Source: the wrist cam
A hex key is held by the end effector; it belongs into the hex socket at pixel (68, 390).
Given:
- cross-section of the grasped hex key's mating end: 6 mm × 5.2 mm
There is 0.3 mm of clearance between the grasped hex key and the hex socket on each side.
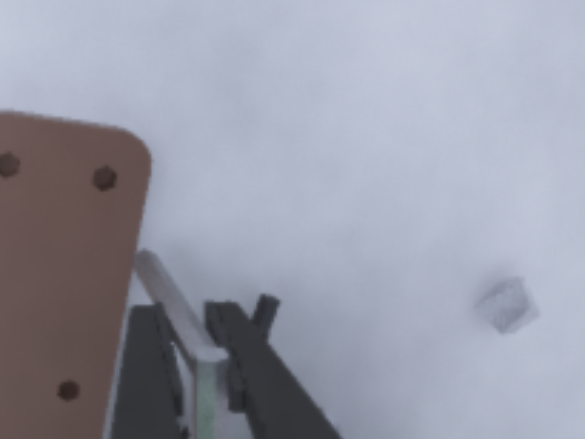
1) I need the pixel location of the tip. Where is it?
(144, 260)
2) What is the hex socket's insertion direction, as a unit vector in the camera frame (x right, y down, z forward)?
[-0.30, -0.28, 0.91]
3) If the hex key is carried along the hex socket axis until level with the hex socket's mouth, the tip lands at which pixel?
(125, 234)
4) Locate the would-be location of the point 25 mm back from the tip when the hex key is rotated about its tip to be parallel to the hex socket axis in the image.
(172, 298)
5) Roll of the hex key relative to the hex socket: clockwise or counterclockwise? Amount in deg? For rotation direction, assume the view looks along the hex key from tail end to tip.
Unclear from this view: somewhere between 2° clockwise and 31° counterclockwise. I'd look again from closer, or from another side.
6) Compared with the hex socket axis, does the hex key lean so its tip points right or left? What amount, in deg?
2° right
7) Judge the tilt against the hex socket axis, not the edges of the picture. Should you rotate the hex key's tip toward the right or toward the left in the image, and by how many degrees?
Toward the left, 2°
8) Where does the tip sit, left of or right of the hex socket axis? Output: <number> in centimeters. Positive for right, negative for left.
3.00
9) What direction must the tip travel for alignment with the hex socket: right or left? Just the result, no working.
Left
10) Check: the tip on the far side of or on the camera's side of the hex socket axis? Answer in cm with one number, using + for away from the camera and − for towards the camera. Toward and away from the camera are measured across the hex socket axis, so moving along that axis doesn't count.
-3.37
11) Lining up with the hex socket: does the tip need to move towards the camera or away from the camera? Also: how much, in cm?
3.37 cm away
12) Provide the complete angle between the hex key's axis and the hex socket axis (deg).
2
